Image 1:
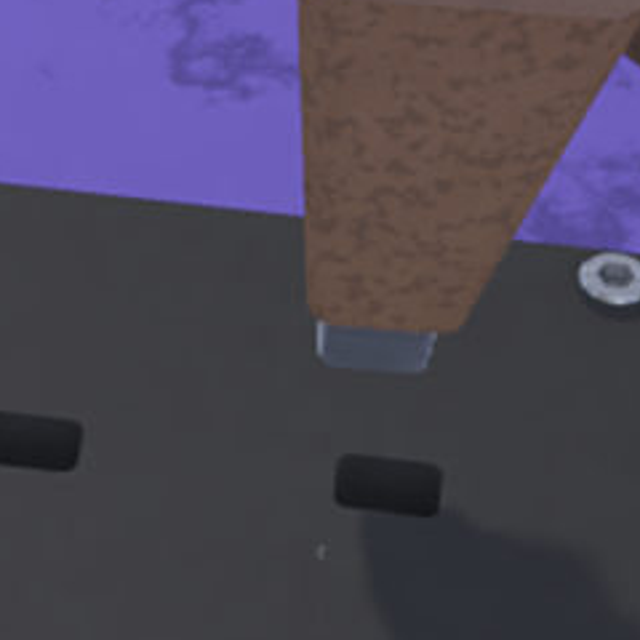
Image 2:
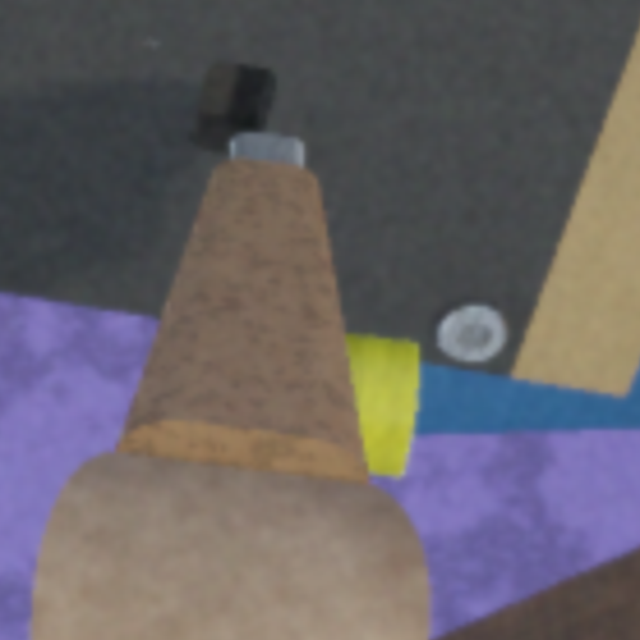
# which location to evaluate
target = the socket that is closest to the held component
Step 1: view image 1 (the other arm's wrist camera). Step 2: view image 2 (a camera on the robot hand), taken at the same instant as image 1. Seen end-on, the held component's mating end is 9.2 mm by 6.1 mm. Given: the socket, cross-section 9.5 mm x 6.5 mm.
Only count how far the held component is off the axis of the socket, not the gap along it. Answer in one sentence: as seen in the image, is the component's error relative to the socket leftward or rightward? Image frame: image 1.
Its error is leftward.

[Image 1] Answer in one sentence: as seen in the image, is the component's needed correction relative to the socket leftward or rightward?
Its needed correction is rightward.

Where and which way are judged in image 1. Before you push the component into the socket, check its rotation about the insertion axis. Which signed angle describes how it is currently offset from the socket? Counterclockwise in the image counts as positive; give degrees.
+6.0°

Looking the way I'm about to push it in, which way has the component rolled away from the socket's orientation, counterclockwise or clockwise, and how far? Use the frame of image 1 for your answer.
Counterclockwise, 6.0°.

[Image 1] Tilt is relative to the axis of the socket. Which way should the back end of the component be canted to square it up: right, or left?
It should be canted left.

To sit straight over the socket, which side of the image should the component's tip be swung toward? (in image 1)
Right

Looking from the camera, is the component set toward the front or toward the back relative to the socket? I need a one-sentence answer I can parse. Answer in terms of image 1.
It is set toward the back.

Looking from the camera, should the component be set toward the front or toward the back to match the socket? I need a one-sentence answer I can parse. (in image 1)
It should be set toward the front.

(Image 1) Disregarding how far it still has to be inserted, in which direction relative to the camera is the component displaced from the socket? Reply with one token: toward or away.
away

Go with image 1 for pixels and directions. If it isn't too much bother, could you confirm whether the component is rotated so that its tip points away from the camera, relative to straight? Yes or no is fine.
Yes

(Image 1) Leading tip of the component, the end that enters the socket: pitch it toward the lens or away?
Toward the lens
